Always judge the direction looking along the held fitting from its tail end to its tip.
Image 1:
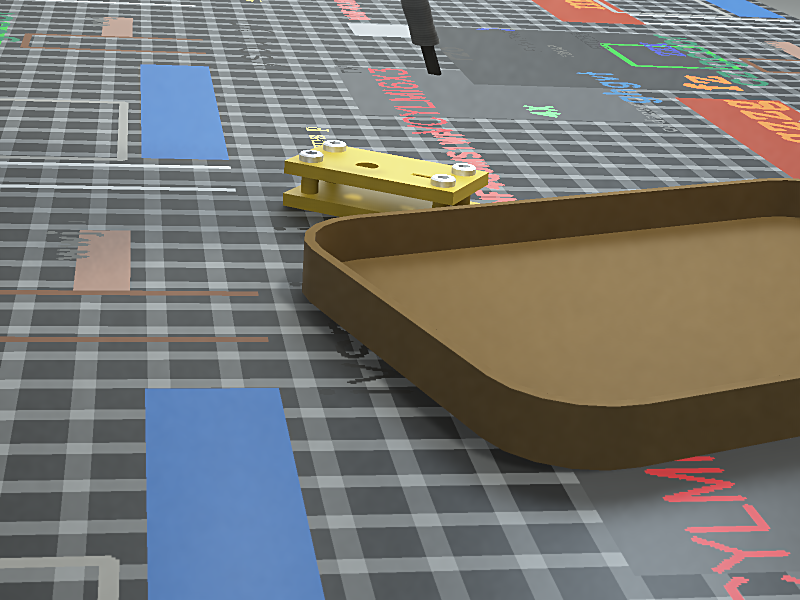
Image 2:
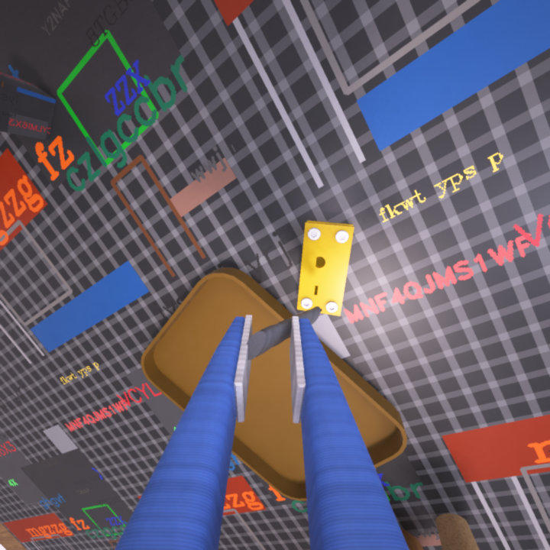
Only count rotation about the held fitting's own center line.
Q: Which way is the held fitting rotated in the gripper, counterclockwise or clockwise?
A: Clockwise
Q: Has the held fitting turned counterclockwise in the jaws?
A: No
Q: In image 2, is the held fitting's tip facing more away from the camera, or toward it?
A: Away
